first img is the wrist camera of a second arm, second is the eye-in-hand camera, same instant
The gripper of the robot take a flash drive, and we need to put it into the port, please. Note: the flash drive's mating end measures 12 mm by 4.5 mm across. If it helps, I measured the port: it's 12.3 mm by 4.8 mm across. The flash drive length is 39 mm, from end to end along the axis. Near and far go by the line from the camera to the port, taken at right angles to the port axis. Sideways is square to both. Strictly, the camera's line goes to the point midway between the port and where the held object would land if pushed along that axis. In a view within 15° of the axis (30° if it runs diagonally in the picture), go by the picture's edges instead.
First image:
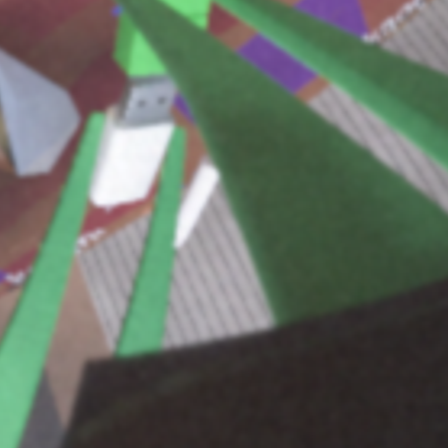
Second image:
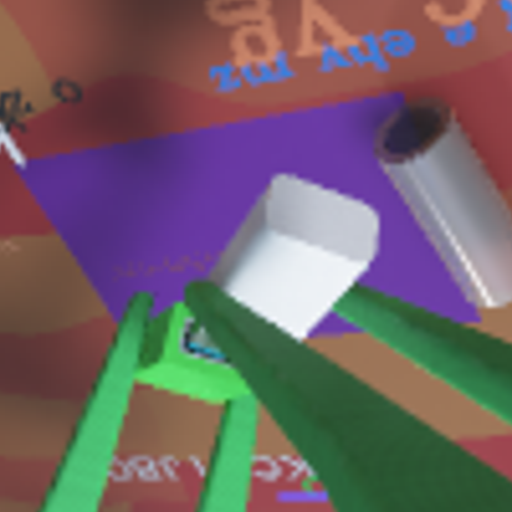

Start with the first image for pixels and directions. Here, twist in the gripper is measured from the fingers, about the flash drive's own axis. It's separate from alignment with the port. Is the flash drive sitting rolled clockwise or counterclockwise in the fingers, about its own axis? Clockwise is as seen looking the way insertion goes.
clockwise
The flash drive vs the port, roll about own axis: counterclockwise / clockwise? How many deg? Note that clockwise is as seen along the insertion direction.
4 degrees clockwise
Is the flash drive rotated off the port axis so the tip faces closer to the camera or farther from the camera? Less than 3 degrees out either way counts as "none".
closer
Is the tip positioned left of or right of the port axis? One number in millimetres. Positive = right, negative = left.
+0.1
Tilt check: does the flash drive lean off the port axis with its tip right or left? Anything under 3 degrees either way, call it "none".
right
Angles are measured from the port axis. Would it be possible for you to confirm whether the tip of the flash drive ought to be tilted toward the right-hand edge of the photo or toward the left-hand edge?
It ought to be tilted toward the left-hand edge.
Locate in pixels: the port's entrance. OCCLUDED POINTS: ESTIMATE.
(156, 63)
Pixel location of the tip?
(154, 77)
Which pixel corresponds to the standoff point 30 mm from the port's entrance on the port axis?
(135, 174)
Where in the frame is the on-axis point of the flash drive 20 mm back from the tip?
(134, 137)
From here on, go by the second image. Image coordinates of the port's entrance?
(219, 345)
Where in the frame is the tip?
(225, 342)
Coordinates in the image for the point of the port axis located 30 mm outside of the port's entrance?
(283, 314)
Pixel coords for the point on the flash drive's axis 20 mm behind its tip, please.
(271, 285)
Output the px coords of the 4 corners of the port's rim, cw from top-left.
(188, 320), (257, 341), (250, 369), (181, 349)
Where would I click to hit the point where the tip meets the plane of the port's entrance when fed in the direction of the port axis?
(219, 345)
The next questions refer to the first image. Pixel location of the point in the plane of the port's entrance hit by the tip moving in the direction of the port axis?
(156, 63)
